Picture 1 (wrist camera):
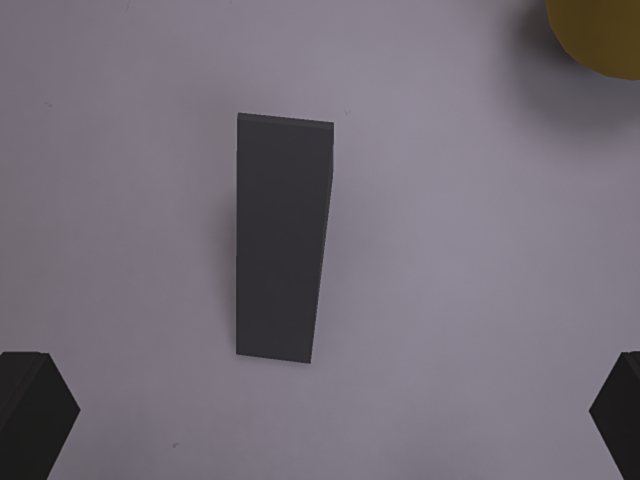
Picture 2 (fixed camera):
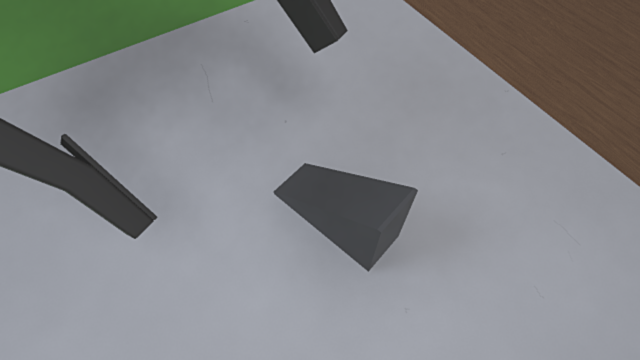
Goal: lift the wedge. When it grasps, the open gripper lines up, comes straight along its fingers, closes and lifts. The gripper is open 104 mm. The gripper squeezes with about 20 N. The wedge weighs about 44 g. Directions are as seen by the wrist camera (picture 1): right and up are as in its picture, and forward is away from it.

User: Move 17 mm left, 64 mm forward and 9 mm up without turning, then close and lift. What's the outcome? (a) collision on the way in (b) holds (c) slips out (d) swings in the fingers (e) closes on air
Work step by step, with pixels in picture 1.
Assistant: Open fingertips: [121, 295] and [431, 294]
Their height above the table: 13 mm
Way in: clear.
The fingers overlap it by 7 mm from their tips.
Width at the pads: 28 mm
Once gripped, the pads press on it about 5° from head-on.
Weight: about 44 g
Center of mass: [285, 226]
The pads can hold that.
Answer: b
